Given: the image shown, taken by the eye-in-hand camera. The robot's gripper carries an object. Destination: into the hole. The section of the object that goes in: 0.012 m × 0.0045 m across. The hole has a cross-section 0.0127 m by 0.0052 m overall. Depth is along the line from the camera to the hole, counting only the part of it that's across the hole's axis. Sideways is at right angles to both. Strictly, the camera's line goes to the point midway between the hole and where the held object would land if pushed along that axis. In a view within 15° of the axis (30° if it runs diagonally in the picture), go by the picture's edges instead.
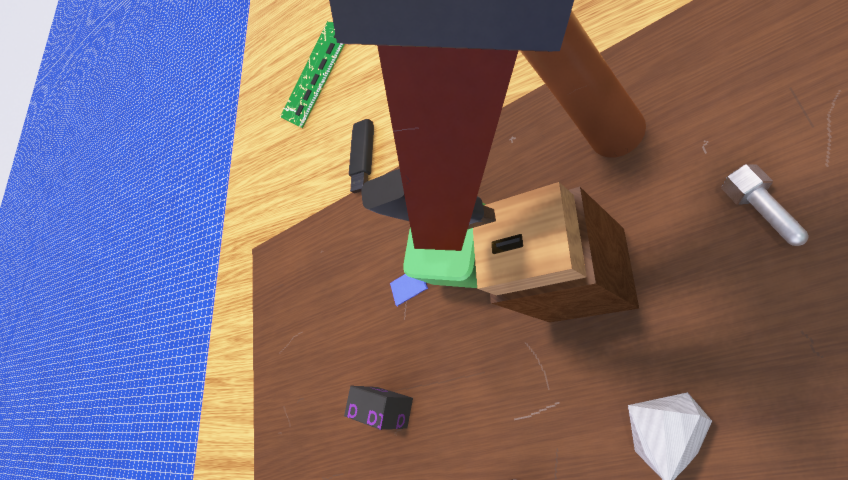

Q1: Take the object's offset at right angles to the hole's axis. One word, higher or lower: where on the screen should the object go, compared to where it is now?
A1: lower

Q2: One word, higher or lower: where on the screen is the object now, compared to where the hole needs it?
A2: higher

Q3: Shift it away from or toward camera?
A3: Toward

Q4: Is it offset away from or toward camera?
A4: Away

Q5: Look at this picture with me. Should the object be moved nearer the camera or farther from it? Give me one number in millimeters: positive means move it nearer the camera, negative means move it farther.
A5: +4 mm

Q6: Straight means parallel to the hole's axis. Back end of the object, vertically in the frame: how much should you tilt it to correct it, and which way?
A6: 6.4°, up

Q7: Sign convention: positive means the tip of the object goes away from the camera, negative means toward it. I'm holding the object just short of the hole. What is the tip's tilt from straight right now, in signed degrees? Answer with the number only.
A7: 5.0

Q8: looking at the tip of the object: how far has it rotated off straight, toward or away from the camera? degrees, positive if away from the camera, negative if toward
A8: +5.0°
